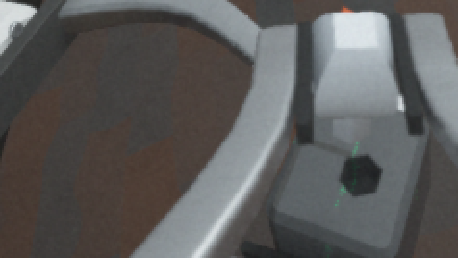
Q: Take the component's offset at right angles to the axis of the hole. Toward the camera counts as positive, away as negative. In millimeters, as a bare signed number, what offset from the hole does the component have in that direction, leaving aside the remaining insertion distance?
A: 2
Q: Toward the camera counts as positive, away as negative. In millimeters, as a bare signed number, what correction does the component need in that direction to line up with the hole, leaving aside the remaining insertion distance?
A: -2
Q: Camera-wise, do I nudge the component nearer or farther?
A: farther
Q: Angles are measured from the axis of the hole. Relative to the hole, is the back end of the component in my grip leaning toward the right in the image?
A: Yes
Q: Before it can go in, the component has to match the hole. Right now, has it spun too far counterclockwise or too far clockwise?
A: counterclockwise
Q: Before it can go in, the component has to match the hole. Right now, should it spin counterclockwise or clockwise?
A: clockwise
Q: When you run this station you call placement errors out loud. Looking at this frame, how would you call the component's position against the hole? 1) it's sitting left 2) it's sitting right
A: 1
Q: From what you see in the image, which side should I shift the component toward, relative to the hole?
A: The right
